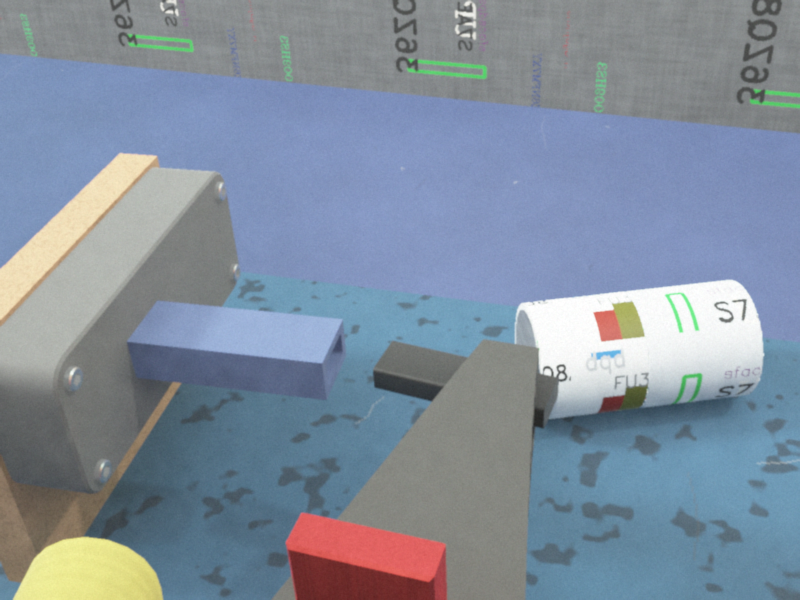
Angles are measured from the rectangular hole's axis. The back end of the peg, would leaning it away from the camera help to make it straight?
Yes
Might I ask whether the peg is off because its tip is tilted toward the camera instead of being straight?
No
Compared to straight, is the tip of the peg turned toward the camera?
No
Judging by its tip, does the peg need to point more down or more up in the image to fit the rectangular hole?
down
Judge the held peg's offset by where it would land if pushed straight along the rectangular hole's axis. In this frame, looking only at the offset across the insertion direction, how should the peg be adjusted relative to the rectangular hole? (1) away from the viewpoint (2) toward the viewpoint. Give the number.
2
